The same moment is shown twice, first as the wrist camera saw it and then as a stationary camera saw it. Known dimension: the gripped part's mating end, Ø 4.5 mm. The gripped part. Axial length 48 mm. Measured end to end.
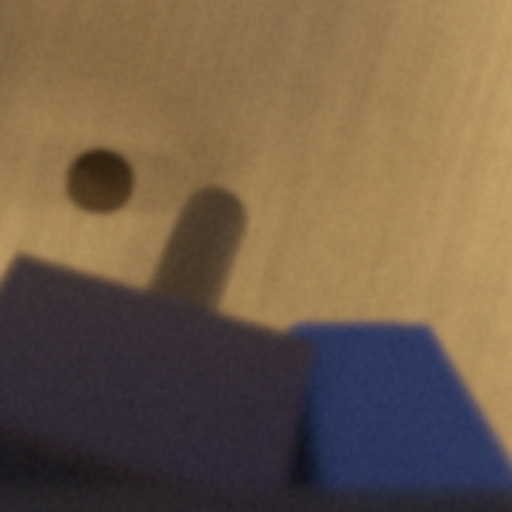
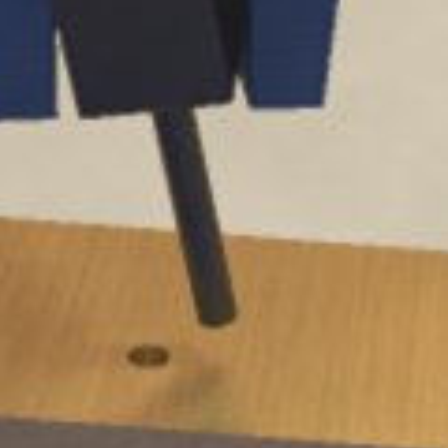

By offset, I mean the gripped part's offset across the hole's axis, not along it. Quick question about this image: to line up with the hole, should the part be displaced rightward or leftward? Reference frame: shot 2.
It should be displaced leftward.
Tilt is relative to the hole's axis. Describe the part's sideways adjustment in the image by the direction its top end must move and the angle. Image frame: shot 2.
Right, 11°
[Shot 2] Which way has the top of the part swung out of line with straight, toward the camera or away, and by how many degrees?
Toward the camera, 2°
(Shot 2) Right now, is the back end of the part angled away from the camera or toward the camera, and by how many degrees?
Toward the camera, 2 degrees
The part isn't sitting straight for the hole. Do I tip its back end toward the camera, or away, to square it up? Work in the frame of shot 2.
Away
